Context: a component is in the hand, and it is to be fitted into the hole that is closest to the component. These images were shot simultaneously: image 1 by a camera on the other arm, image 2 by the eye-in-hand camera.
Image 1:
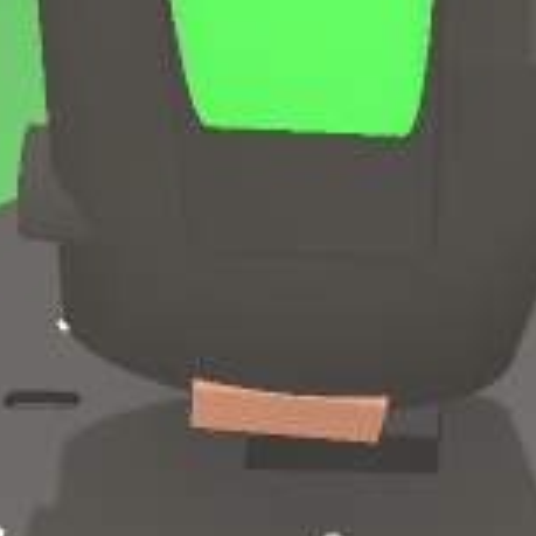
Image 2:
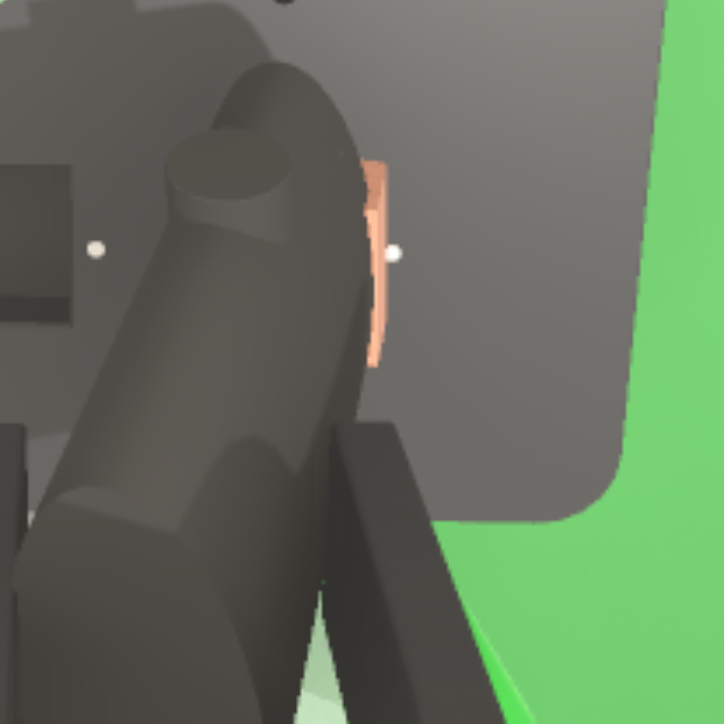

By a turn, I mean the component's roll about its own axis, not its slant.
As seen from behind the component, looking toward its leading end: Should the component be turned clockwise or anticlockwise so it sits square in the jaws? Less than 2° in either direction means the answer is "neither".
clockwise
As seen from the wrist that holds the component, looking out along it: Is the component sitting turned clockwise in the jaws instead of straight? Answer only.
no
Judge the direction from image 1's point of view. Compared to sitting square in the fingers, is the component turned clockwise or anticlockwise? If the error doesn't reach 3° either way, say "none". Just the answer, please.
anticlockwise
